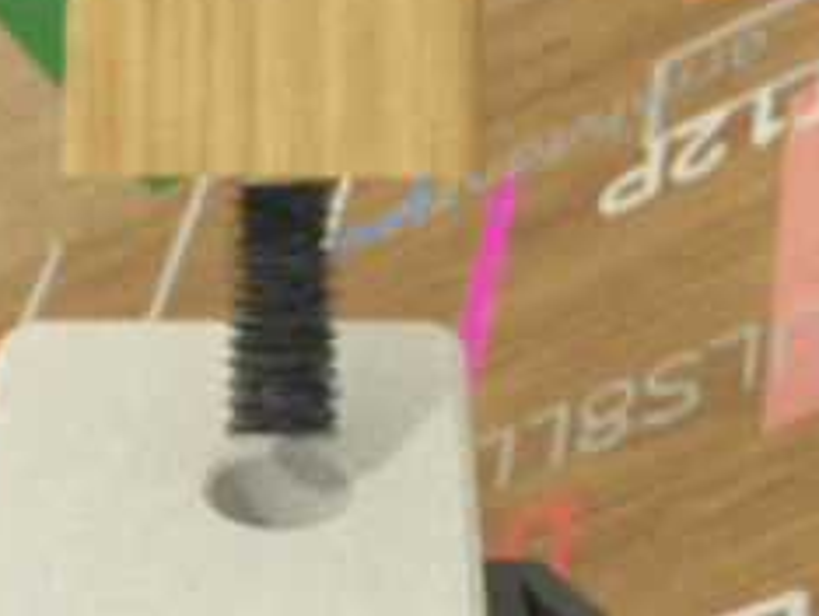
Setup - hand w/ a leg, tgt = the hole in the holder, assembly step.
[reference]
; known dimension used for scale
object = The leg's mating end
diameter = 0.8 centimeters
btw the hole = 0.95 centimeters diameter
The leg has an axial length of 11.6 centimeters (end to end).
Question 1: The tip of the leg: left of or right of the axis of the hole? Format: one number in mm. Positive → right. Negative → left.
0.1
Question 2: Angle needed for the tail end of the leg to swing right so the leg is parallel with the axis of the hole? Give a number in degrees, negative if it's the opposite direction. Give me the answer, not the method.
-1
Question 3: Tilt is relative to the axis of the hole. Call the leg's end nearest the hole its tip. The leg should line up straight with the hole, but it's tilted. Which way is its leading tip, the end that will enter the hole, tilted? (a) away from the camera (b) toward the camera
b
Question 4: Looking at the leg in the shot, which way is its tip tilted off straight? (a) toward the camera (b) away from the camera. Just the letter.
a
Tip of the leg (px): [282, 437]
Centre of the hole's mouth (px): [282, 484]
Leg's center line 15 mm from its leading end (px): [283, 204]
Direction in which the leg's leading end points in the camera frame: [0.00, 1.00, -0.02]
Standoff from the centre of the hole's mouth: 3.6 mm
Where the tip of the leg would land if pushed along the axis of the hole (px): [283, 485]
